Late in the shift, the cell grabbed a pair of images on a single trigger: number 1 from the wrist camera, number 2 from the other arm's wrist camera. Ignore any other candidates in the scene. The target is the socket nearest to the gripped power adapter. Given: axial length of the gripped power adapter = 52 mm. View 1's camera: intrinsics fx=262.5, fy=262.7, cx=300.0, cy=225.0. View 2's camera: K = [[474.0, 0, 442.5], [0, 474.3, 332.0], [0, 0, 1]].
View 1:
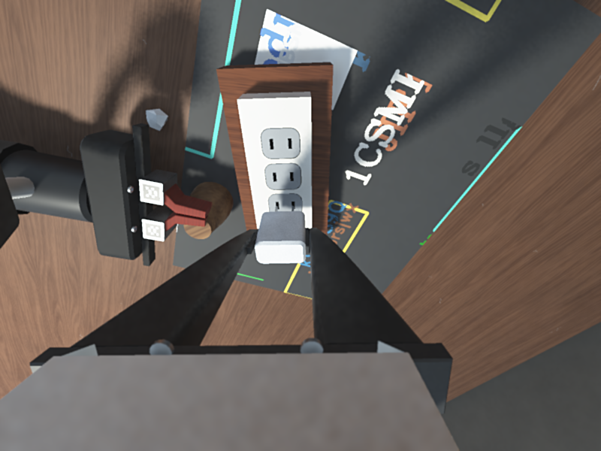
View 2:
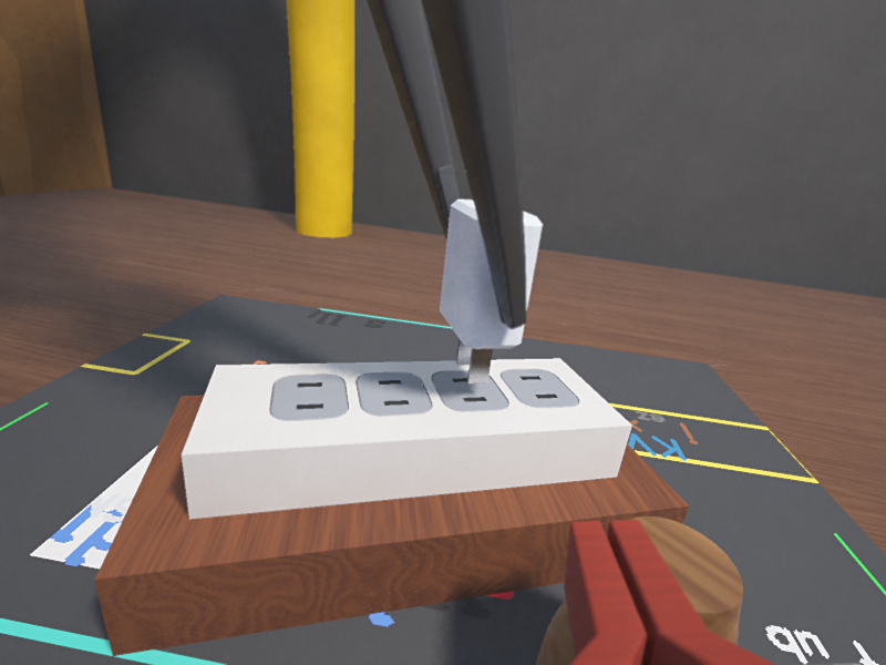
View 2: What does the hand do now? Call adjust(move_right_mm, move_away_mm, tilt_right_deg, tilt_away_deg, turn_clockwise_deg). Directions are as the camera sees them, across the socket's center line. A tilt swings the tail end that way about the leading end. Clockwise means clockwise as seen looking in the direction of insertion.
adjust(0.0, 0.0, 0, 0, 0)
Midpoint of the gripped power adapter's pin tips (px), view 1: [285, 209]
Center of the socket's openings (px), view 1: [285, 205]
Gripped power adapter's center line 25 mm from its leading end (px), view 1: [283, 228]
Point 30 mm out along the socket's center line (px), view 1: [283, 227]
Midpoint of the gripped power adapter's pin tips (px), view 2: [471, 373]
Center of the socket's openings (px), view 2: [468, 389]
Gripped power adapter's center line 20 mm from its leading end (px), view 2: [479, 314]
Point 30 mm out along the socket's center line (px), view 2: [481, 301]
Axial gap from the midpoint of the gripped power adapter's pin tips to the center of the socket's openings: 5.8 mm
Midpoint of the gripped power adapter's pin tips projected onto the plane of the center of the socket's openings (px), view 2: [468, 389]
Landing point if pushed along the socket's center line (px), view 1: [285, 205]
